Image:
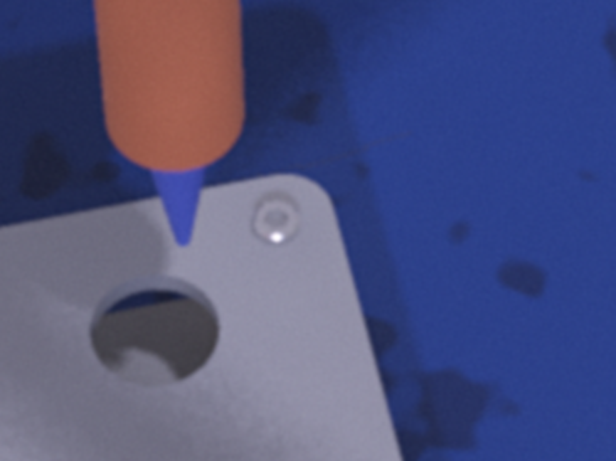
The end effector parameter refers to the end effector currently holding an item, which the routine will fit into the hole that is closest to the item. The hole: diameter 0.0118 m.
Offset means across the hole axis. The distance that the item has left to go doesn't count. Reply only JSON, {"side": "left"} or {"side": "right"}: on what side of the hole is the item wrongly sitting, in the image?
{"side": "right"}
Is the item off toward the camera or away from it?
away
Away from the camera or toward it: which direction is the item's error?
Away from the camera.
